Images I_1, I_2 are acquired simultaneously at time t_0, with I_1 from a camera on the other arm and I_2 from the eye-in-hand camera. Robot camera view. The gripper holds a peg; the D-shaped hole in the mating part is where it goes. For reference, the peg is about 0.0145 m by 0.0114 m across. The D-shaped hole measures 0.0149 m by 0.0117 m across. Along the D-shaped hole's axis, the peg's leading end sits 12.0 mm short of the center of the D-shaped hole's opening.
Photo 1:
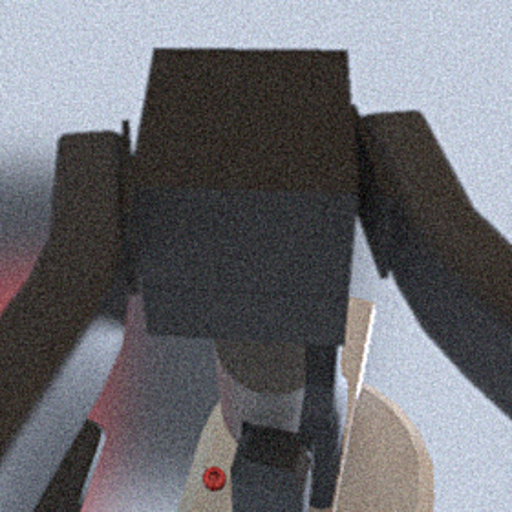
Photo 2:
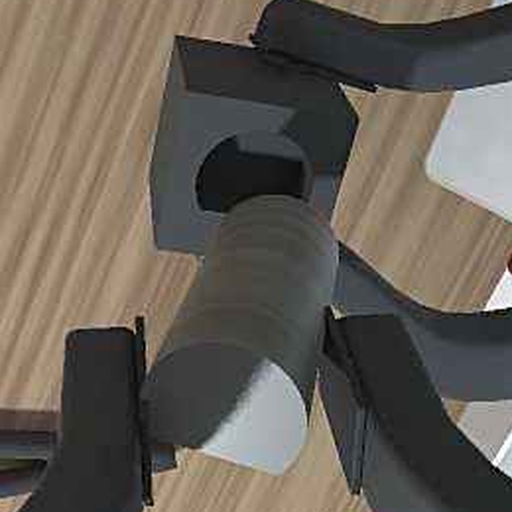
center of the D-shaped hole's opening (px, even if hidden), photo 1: (248, 262)
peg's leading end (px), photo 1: (271, 335)
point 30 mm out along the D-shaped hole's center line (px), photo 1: (250, 400)
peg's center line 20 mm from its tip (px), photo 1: (269, 380)
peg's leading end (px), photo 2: (275, 253)
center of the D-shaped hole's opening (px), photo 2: (254, 186)
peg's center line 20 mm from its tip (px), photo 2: (248, 334)
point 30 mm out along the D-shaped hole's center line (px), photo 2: (292, 312)
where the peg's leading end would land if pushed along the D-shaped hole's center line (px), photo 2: (261, 208)
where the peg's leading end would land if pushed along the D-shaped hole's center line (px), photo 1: (272, 274)
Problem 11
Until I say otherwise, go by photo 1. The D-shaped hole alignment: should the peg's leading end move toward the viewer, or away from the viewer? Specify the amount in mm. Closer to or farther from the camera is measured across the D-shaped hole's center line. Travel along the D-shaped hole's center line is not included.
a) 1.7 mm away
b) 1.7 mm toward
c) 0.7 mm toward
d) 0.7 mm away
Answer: a
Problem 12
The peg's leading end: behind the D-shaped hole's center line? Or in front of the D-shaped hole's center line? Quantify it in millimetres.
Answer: 1.7 mm in front
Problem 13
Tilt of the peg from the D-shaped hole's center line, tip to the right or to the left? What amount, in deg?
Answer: 0°
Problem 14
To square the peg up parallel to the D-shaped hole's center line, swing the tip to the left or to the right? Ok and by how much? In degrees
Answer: 0°
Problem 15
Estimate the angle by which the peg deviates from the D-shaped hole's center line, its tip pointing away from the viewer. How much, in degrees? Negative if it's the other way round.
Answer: -17
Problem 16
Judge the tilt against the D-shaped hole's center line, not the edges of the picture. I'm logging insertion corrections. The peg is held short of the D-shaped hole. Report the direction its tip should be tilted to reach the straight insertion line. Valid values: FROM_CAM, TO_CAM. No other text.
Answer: FROM_CAM
